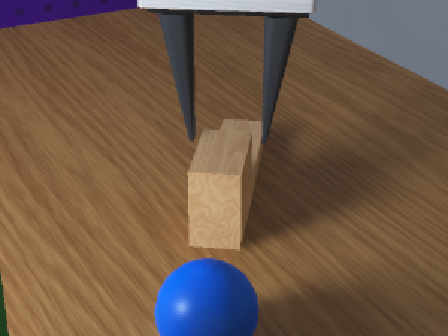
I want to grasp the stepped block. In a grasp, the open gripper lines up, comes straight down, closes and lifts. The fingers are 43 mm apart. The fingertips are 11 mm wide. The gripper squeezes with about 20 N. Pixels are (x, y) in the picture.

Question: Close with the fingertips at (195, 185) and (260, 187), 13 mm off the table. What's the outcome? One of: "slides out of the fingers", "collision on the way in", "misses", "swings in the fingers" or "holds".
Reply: holds
